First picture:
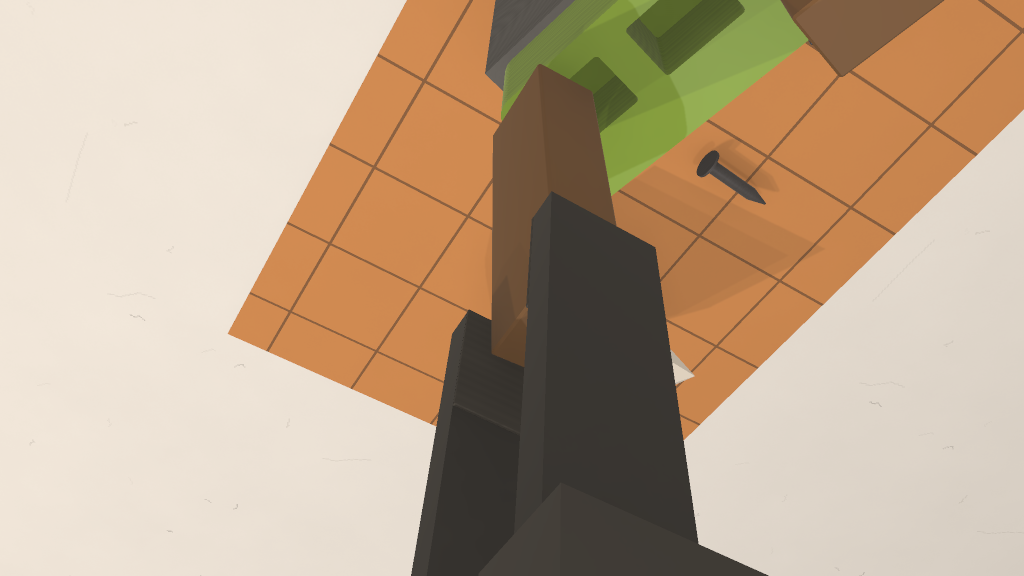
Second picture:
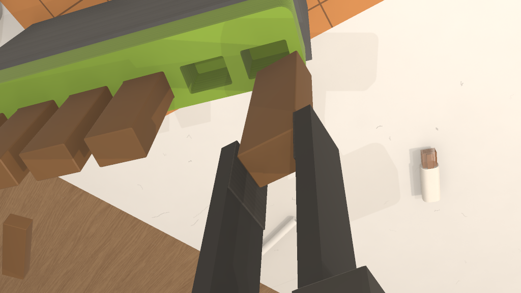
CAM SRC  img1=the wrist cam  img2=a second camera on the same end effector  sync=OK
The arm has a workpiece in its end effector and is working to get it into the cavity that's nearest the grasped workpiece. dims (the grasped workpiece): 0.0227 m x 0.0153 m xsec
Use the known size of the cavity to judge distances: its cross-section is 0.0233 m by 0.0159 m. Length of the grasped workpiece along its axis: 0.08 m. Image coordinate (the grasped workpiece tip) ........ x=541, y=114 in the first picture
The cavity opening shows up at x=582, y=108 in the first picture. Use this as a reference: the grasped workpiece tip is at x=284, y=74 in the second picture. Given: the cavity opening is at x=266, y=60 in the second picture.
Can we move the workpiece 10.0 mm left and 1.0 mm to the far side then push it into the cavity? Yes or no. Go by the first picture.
No. That move goes the wrong way. Tilt the workpiece's rear end 2° left and 3° to the near side, pivoting on its tip. Roll it 15° clockwise, as seen from its rear end. Shift the workpiece 10.0 mm right and 1.0 mm to the far side. Then guide it straight in.

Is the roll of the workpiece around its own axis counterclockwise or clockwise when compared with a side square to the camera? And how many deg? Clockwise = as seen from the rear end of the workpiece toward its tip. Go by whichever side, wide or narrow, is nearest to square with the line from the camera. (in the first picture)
35° clockwise

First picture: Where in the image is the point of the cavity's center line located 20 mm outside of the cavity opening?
x=585, y=145

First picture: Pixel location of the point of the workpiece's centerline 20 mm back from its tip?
x=545, y=156

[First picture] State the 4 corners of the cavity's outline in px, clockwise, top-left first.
x=526, y=117, x=596, y=54, x=639, y=99, x=569, y=158

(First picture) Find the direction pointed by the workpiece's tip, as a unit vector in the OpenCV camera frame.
[-0.01, -0.62, 0.78]

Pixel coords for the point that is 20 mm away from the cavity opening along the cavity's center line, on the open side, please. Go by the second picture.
x=264, y=77

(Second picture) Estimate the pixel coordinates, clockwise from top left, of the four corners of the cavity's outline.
x=239, y=51, x=285, y=39, x=293, y=68, x=249, y=79

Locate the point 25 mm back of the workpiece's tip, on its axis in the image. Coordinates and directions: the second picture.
x=282, y=94

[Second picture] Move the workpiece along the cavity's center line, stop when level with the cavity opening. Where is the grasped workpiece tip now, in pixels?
x=284, y=70

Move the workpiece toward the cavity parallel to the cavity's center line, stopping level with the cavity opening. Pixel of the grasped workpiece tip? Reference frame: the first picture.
x=542, y=106

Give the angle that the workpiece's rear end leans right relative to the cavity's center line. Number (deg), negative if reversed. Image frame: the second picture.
-1

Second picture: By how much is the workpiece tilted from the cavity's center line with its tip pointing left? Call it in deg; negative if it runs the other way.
-1
